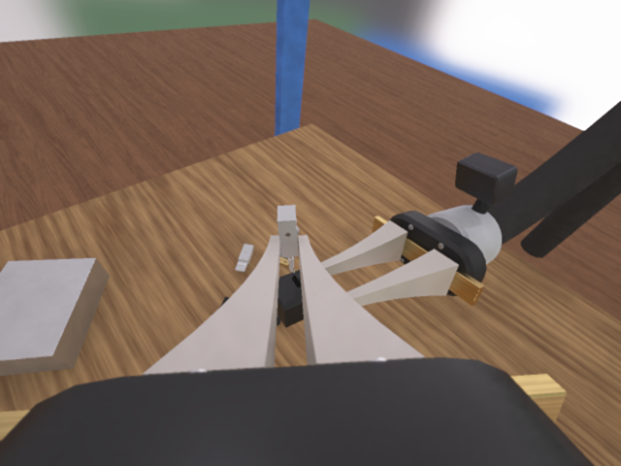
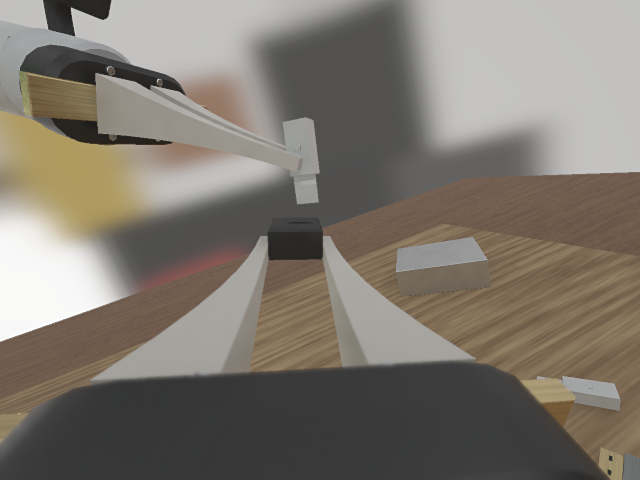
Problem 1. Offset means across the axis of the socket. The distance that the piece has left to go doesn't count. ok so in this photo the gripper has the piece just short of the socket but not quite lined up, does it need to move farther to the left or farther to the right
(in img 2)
farther to the left

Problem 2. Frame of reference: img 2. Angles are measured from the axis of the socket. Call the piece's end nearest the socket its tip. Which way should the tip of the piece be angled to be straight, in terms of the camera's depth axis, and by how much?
Away from the camera, 5°

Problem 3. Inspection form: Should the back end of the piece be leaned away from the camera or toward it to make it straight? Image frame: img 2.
The back end should be leaned 5° toward the camera.

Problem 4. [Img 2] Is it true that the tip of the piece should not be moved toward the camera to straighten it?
Yes

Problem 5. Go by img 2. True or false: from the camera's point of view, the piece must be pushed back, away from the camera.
False

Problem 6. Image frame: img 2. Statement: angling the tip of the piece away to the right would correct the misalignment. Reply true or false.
false
